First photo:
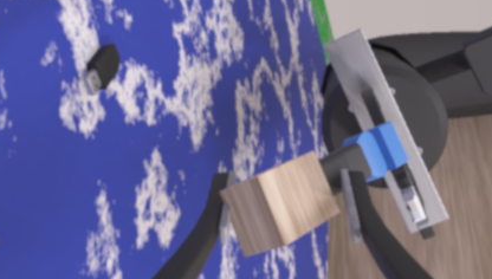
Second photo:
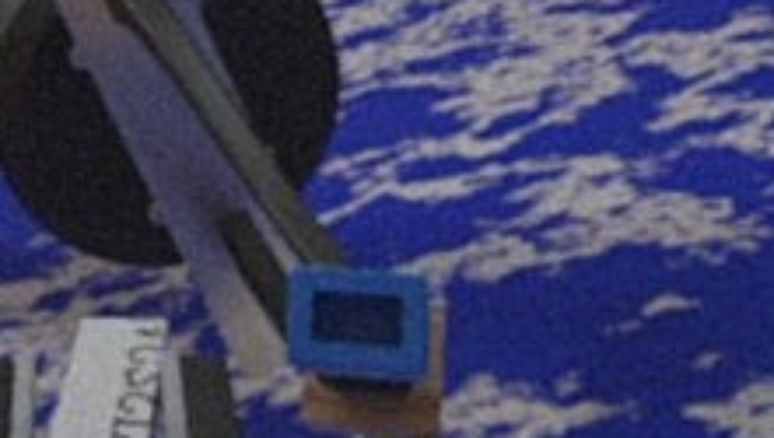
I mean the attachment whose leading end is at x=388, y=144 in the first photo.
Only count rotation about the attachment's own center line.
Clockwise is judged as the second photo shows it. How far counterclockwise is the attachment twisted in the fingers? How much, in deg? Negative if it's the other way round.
-28
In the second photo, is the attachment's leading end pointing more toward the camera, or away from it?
Toward
